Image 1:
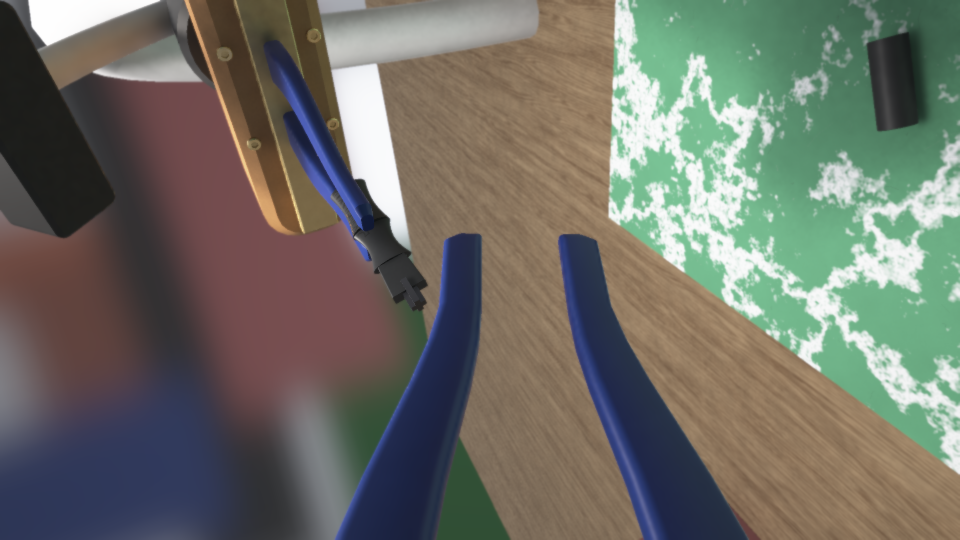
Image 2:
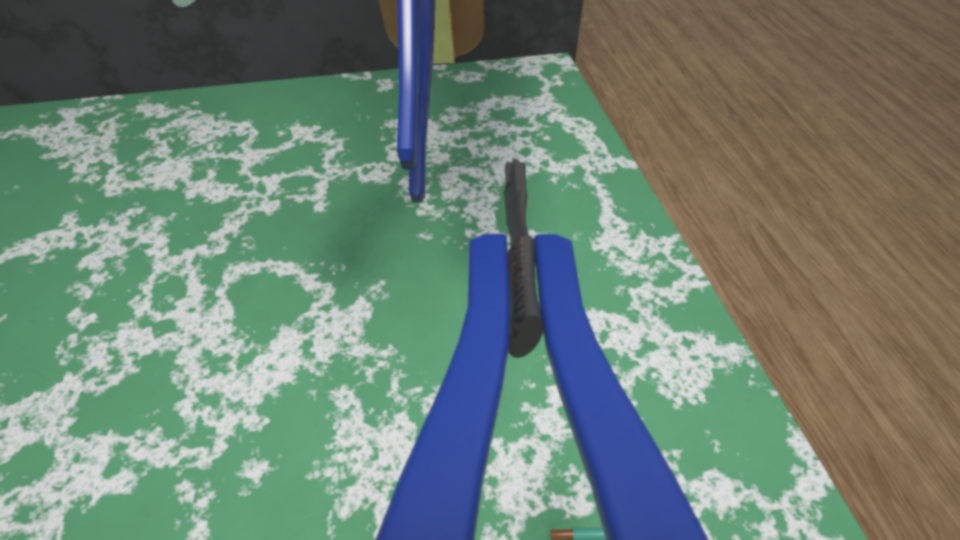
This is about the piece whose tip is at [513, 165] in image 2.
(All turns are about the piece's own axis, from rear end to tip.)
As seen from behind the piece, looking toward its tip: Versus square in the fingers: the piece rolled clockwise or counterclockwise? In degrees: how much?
Clockwise, 14 degrees
